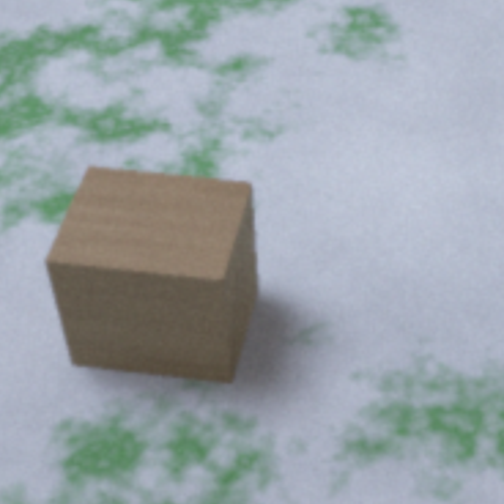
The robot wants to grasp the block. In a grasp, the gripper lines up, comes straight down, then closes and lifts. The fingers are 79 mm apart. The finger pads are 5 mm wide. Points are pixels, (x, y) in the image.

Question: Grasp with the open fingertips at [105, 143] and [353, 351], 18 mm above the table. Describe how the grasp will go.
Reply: It slips out as the fingers close.
